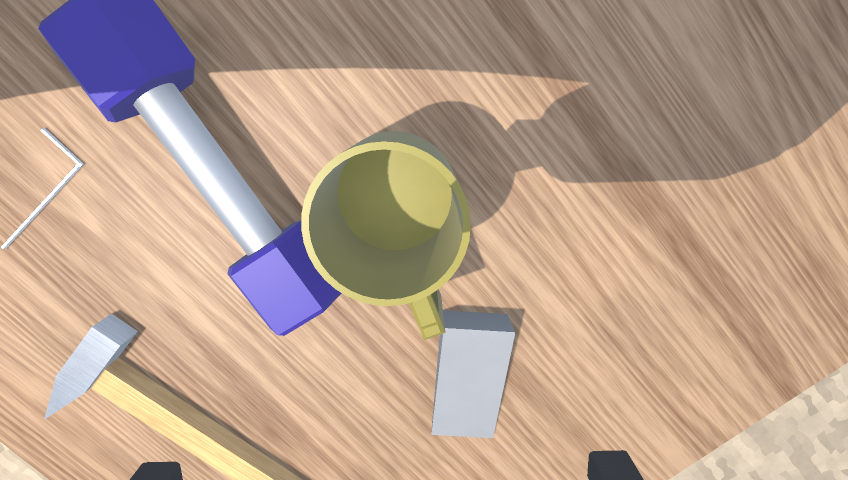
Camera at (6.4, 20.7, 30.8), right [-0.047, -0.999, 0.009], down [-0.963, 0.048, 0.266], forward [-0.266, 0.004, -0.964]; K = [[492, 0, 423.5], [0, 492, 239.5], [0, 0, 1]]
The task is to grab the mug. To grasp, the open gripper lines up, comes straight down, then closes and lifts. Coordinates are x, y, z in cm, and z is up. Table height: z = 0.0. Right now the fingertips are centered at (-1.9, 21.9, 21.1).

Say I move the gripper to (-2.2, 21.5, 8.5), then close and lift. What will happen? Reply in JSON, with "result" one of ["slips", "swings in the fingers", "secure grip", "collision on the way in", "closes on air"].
{"result": "slips"}

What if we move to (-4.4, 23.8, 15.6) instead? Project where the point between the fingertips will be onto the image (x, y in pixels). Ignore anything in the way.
(349, 421)

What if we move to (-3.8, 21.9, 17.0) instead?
(397, 427)
